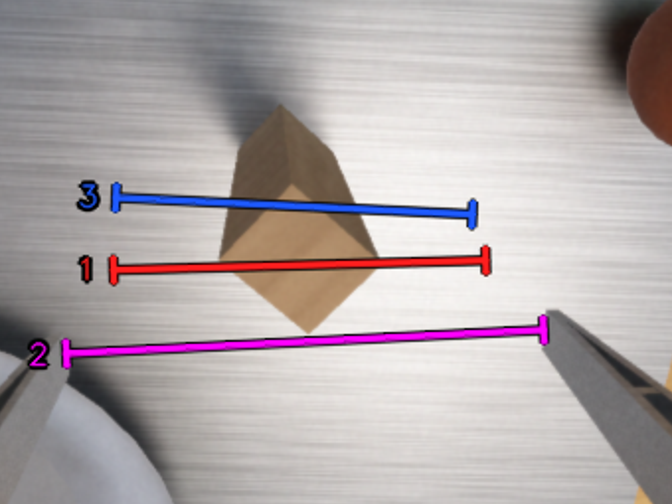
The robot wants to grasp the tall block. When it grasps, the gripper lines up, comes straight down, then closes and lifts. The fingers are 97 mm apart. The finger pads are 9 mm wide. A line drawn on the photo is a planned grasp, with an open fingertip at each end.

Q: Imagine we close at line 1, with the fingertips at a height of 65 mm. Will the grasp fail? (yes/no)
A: yes
